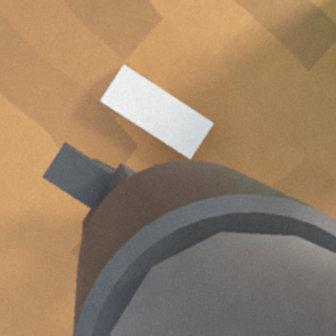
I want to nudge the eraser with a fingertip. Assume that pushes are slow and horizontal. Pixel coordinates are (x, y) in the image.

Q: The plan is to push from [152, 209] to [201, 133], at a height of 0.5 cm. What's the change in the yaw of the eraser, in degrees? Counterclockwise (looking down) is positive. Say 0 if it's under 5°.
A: 38
